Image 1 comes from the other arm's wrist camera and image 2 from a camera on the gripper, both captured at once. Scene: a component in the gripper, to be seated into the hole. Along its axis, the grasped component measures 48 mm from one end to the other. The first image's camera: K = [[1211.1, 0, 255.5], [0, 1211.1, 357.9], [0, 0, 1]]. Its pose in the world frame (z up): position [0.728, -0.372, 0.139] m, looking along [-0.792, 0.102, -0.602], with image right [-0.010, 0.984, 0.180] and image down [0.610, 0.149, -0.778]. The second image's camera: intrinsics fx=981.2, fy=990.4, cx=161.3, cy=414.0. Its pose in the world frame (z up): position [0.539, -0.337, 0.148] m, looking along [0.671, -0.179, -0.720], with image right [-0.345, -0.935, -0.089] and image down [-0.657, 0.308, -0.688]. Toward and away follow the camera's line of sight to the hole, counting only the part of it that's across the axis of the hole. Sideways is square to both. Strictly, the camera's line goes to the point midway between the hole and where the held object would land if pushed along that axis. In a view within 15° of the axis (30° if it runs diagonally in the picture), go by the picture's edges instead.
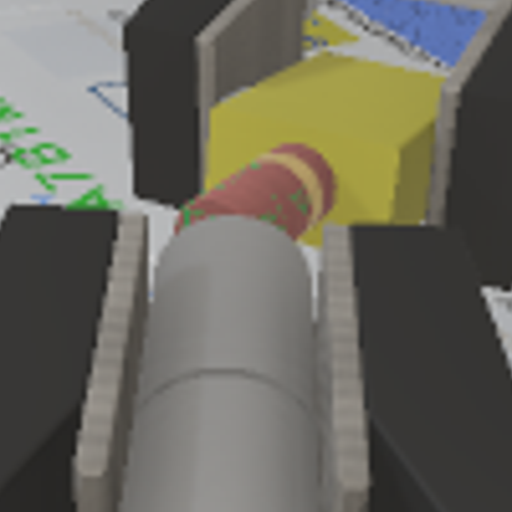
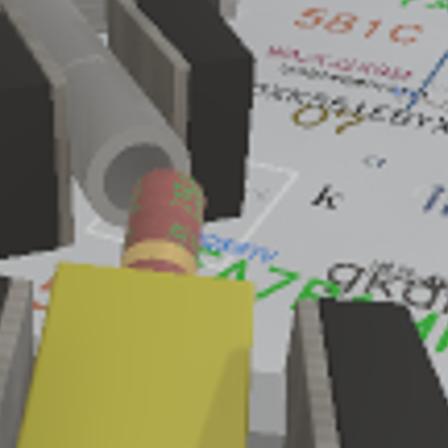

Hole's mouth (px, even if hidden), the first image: (232, 282)
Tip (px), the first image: (214, 244)
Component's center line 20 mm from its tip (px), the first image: (300, 182)
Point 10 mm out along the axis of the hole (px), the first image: (235, 220)
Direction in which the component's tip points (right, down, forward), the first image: [-0.42, 0.40, -0.81]
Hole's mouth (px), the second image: (139, 178)
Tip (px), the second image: (168, 197)
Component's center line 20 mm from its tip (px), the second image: (152, 320)
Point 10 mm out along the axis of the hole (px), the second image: (166, 219)
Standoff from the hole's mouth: 5.5 mm
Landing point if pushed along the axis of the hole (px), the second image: (152, 175)
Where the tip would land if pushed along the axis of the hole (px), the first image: (211, 280)
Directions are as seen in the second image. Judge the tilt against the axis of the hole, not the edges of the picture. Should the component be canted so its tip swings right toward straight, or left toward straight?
Left
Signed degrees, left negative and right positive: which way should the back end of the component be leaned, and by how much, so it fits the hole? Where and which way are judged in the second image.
+27°
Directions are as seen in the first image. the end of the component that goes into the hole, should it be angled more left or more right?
right
